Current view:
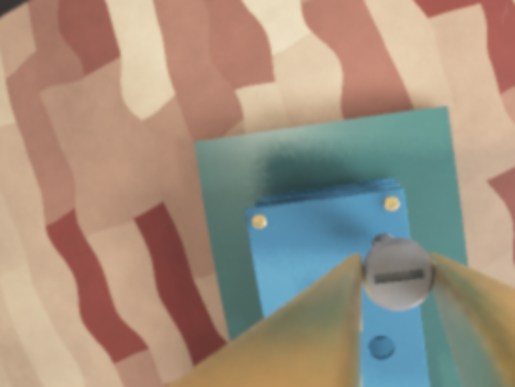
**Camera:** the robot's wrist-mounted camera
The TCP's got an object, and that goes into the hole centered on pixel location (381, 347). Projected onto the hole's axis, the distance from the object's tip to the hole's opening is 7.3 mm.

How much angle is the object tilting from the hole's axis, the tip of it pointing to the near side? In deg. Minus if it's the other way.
-5
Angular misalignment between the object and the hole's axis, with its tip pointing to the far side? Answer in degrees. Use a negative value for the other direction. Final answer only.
5
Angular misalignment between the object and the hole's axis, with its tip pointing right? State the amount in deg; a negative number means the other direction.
-1
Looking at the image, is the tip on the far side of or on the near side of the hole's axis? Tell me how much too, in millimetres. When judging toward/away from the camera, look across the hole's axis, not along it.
near side, 45.1 mm
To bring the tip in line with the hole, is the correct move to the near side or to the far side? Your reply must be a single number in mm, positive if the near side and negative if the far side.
-45.1
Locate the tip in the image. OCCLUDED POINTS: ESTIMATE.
(383, 245)
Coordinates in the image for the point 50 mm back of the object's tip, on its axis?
(394, 266)
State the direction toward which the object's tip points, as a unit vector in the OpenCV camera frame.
[-0.03, 0.11, 0.99]
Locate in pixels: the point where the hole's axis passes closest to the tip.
(382, 354)
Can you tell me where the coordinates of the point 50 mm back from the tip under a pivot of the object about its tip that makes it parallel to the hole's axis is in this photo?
(393, 282)
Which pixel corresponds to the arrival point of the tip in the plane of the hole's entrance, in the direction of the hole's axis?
(382, 241)
